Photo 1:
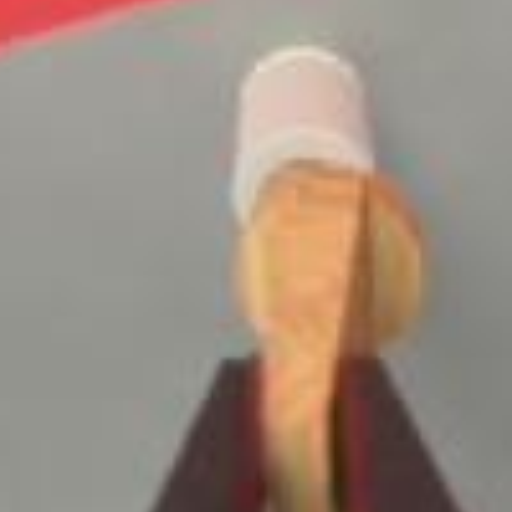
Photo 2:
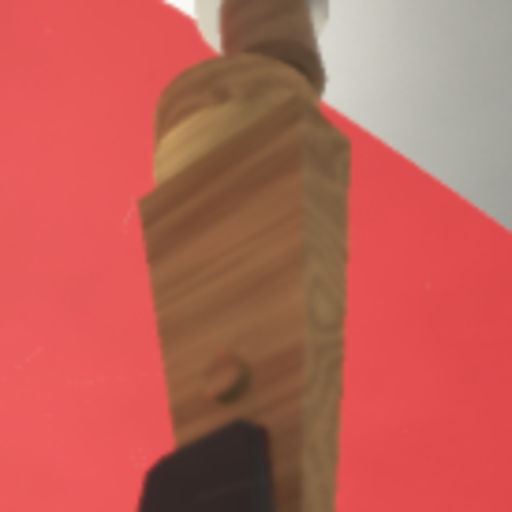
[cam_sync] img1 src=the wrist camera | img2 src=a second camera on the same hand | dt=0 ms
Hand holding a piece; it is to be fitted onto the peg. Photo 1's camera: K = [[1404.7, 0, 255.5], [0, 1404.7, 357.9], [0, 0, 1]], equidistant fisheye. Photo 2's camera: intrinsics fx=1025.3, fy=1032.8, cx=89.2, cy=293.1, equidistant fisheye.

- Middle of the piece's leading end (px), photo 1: x=332, y=247
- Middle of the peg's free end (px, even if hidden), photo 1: x=308, y=265
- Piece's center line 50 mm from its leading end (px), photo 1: x=306, y=432
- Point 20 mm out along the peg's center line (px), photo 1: x=311, y=338
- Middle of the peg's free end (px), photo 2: x=277, y=90
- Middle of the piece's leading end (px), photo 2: x=237, y=118
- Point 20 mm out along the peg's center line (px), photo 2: x=292, y=180
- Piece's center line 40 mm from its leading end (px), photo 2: x=253, y=363
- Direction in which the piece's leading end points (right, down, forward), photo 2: [0.05, -0.78, 0.62]
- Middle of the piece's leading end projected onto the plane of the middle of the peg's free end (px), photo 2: x=235, y=96
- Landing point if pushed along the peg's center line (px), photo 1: x=331, y=229
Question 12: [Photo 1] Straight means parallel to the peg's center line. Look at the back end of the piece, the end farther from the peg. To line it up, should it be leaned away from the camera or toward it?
Away
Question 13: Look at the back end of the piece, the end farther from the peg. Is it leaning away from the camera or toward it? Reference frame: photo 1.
Toward it
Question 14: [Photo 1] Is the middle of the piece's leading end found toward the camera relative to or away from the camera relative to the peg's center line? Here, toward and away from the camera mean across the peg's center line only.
Toward
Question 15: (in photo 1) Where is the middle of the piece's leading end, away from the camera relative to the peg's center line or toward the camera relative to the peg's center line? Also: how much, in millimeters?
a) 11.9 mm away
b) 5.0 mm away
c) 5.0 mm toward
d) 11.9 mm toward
c
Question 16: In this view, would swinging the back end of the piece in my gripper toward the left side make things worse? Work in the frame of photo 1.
Yes
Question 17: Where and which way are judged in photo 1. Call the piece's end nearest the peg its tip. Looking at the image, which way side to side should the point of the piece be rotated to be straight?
Left
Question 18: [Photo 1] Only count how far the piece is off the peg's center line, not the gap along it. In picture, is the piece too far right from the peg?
Yes
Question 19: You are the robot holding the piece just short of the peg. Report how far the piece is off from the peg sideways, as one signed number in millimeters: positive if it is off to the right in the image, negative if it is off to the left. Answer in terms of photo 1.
+3.1 mm
